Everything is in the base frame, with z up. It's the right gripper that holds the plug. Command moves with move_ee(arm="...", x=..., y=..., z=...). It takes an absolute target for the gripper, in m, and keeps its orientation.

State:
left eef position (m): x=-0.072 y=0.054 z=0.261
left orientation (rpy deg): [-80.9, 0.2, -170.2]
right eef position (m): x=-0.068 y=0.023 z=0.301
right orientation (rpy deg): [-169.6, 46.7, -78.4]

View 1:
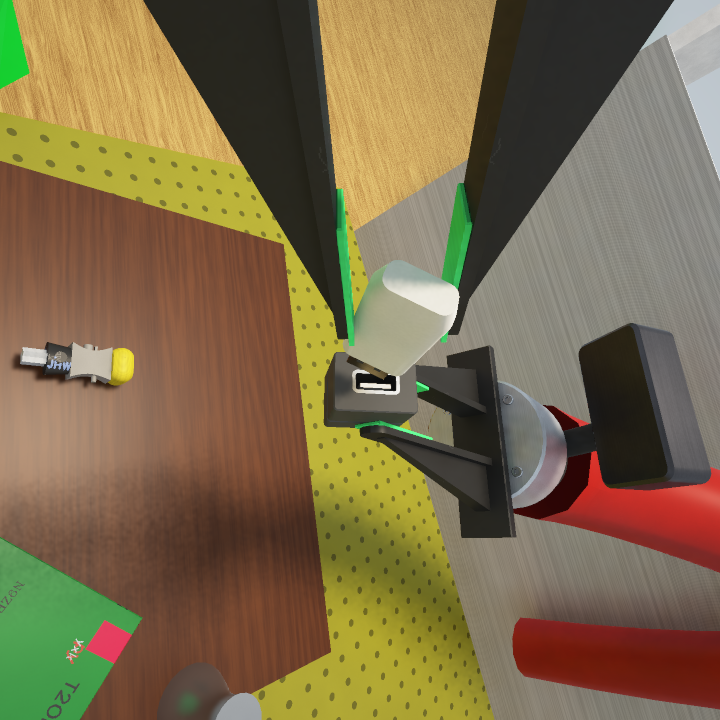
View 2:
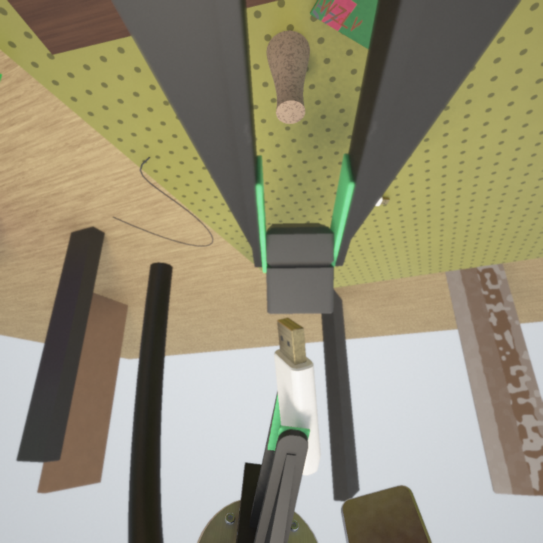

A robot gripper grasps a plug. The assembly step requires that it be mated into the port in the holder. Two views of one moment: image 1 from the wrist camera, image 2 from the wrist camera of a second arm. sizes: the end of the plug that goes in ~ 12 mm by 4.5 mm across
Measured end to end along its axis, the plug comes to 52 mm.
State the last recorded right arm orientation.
[-169.6, 46.7, -78.4]

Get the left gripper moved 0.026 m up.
move_ee(arm="left", x=-0.072, y=0.054, z=0.287)
